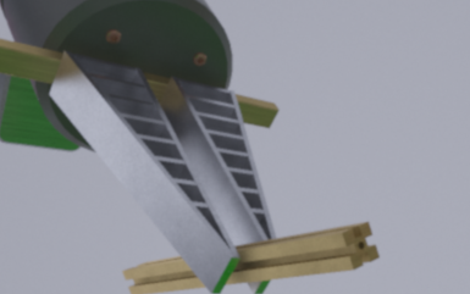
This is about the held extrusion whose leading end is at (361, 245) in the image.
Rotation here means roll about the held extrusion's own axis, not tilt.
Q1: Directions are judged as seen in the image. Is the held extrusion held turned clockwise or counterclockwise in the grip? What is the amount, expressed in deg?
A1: counterclockwise, 22 degrees
